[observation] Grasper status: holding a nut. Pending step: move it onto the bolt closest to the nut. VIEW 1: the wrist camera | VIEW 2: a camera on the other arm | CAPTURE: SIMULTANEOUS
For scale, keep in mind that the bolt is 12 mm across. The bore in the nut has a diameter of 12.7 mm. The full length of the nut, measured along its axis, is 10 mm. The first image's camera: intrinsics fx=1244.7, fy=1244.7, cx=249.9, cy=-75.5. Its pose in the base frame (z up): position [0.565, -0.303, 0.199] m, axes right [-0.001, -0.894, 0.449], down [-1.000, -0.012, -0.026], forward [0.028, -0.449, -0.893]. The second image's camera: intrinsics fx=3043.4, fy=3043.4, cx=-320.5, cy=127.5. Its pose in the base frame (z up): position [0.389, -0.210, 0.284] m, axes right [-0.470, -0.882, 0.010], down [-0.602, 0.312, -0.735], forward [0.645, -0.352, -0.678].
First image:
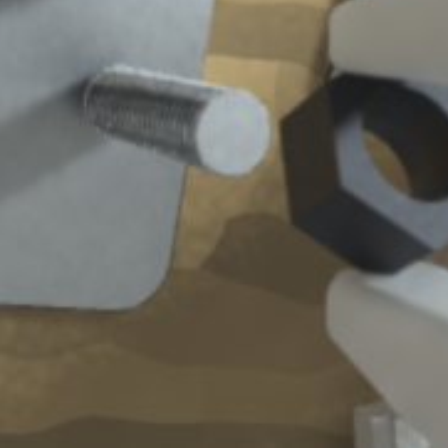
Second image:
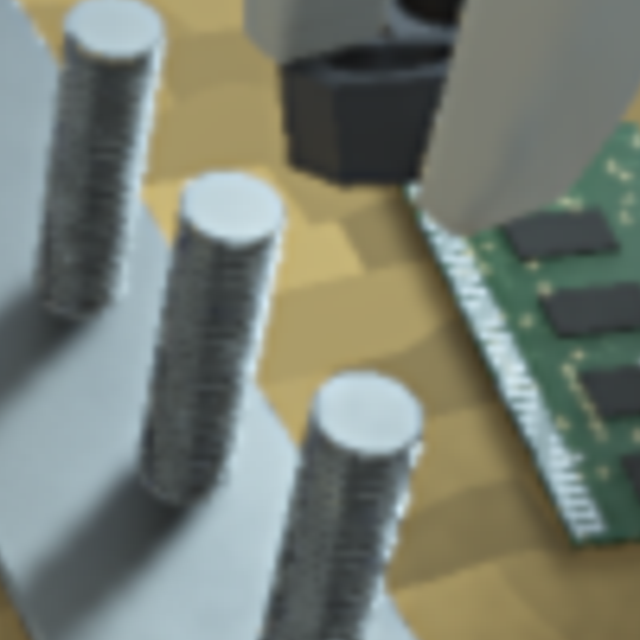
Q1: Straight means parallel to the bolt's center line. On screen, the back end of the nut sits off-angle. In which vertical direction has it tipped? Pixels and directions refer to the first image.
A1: Up

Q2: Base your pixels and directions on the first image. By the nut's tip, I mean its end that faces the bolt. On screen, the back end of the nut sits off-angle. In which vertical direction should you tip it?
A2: Down

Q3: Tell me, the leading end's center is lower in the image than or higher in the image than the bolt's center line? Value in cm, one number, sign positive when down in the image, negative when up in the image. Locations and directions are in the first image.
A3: 0.1

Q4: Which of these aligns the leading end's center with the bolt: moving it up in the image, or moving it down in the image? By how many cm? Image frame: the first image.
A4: Up, 0.1 cm

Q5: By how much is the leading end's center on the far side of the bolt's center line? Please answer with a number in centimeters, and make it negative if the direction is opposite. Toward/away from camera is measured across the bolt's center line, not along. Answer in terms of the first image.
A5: -0.3

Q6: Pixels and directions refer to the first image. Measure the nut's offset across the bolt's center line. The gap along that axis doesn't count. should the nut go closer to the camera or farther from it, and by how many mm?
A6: farther from the camera, 3 mm
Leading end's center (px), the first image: x=360, y=182
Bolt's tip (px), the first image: x=234, y=134
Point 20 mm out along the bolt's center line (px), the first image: x=307, y=155
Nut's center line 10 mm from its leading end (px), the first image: x=414, y=143
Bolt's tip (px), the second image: x=367, y=412
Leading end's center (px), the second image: x=404, y=160
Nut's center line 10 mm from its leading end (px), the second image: x=394, y=58
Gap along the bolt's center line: 3.8 cm
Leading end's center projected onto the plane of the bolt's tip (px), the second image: x=342, y=424
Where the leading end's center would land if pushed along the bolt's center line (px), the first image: x=210, y=136

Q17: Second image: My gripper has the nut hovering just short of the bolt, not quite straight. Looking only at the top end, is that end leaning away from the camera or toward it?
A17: Away from the camera.

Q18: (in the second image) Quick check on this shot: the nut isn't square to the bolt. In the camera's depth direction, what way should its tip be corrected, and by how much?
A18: Away from the camera, 26.1°
